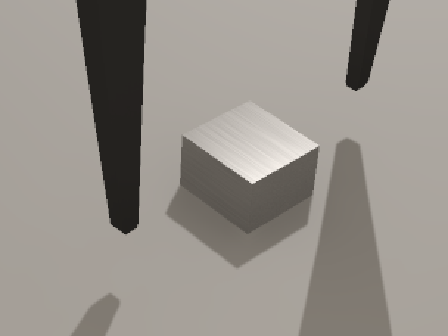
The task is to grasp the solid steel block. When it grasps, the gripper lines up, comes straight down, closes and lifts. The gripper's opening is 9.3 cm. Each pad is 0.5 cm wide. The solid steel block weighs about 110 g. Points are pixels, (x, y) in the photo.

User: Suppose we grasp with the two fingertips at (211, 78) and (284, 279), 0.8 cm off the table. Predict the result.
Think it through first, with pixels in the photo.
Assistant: Way in: clear.
The fingers overlap it by 1.1 cm from their tips.
Width at the pads: 3.4 cm
Once gripped, the pads press on it about 20° from head-on.
Weight: about 110 g
Center of mass: (248, 165), 0.1 cm horizontally from the middle of where it's gripped
The pads can hold that.
Answer: It's held firmly, and lifts cleanly.
